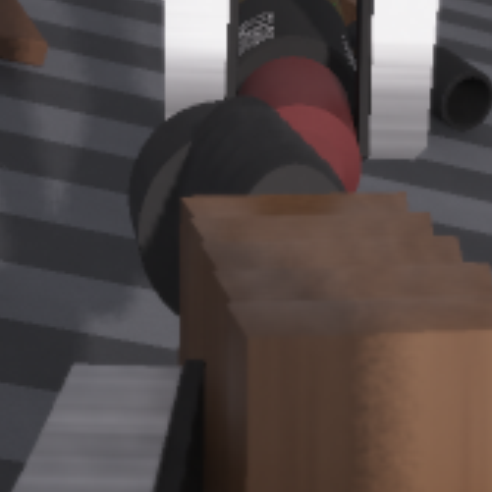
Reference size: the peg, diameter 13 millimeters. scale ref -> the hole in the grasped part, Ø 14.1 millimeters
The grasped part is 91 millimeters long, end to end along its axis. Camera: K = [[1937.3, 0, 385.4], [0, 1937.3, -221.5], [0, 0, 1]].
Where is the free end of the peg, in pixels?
[298, 173]
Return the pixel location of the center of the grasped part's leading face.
[221, 193]
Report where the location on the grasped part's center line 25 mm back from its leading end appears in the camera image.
[249, 242]
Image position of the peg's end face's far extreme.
[300, 216]
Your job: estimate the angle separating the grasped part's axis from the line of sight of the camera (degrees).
10.4
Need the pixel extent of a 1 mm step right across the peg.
9.9
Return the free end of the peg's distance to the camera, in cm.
20.0 cm
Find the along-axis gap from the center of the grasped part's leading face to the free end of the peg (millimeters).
13.9
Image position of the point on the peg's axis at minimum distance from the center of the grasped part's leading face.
[303, 216]
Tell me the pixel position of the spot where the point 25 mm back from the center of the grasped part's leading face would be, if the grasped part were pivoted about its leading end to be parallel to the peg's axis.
[218, 286]
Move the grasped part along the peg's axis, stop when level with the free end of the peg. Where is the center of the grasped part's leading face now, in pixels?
[222, 151]
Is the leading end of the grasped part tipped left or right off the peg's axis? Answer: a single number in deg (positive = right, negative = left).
-5.9
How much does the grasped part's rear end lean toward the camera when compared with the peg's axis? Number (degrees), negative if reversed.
7.8
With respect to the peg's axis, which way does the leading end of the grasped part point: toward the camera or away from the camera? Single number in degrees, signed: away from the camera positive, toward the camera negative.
7.8
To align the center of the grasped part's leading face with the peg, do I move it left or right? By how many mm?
7.6 mm right
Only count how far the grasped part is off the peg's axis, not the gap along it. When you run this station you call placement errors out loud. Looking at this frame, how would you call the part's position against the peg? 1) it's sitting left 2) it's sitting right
1
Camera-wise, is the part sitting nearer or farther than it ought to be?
nearer
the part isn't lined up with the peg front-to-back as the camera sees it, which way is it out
forward, toward the camera
